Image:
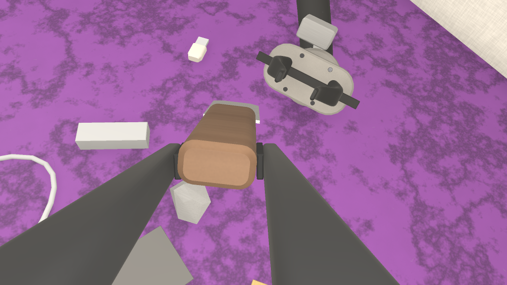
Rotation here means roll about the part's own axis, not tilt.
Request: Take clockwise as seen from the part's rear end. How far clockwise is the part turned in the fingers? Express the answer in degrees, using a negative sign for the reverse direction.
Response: 7
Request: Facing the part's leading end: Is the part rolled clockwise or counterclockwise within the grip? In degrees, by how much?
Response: 7° counterclockwise
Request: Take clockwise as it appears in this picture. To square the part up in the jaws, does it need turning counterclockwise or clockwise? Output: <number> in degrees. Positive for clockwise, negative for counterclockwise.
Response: -7
